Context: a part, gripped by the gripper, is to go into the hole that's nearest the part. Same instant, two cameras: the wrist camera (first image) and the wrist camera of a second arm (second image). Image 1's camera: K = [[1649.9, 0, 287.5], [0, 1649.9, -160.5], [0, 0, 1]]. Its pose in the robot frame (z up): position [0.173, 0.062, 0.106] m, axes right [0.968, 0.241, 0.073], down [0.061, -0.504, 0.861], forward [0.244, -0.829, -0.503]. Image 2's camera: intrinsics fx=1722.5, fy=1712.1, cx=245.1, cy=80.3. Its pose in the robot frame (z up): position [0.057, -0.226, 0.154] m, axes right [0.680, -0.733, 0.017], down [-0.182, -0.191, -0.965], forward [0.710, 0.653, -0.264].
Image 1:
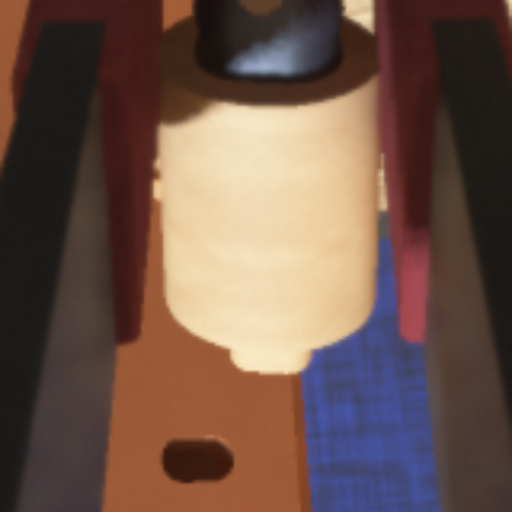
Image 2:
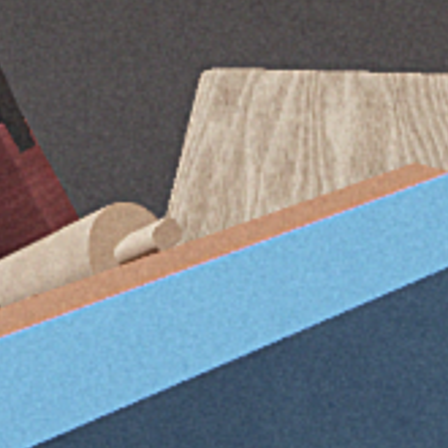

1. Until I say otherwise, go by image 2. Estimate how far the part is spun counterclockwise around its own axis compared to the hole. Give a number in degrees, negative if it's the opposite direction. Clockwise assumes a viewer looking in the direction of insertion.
-13
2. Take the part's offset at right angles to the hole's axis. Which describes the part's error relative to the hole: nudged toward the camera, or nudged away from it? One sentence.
It's nudged away from the camera.
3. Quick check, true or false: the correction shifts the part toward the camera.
True
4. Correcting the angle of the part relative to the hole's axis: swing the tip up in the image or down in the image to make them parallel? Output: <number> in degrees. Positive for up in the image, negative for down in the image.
-33
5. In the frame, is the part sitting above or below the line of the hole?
Below
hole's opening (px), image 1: (198, 459)
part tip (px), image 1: (270, 356)
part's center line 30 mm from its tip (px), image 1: (268, 57)
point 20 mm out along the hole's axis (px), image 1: (242, 414)
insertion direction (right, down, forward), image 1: [-0.24, 0.50, 0.83]
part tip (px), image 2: (167, 234)
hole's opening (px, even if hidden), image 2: (342, 277)
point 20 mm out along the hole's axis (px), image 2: (222, 236)
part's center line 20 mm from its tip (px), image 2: (65, 282)
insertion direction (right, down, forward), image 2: [0.73, 0.19, -0.65]
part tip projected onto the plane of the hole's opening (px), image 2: (343, 296)
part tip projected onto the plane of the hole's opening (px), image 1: (199, 431)
